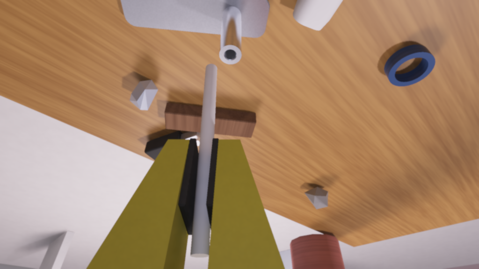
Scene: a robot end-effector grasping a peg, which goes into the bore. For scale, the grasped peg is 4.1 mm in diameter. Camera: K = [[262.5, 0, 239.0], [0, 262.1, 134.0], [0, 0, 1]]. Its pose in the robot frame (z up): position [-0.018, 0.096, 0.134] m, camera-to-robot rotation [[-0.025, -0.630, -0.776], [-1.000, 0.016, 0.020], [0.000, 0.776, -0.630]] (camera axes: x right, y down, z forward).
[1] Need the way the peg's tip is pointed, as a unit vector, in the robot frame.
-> [0.06, 0.02, -1.00]
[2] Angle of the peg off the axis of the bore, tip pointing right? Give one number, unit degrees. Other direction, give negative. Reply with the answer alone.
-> -1.6
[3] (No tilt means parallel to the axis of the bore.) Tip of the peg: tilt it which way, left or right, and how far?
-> 1.6° to the right
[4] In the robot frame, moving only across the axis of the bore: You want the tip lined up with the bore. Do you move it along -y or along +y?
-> -y
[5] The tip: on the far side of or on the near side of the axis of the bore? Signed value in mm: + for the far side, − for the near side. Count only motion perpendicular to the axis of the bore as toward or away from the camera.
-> -6.1
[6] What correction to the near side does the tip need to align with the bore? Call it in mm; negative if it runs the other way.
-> -6.1
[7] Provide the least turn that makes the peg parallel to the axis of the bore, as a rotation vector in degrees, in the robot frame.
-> [-1, 3, 0]
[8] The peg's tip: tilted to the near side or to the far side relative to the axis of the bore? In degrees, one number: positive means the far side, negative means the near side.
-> -3.1
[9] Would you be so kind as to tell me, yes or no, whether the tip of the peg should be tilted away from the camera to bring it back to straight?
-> Yes
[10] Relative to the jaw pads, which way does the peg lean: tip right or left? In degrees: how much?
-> left, 1.2 deg
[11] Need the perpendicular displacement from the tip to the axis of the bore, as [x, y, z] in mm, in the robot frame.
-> [-7.0, -5.9, 0.0]
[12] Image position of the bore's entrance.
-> (230,55)
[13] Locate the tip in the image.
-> (211,68)
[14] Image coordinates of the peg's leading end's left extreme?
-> (205,67)
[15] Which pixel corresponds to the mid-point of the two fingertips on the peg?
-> (206,155)
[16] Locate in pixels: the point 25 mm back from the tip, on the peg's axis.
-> (207,123)
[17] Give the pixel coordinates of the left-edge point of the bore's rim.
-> (224,54)
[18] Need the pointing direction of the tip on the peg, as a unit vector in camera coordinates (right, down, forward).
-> [-0.02, -0.81, 0.59]
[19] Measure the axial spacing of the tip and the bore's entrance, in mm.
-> 18.2 mm
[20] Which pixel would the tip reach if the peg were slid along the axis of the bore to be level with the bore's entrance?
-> (214,40)
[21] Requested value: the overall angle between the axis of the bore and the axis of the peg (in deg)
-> 3.5 deg
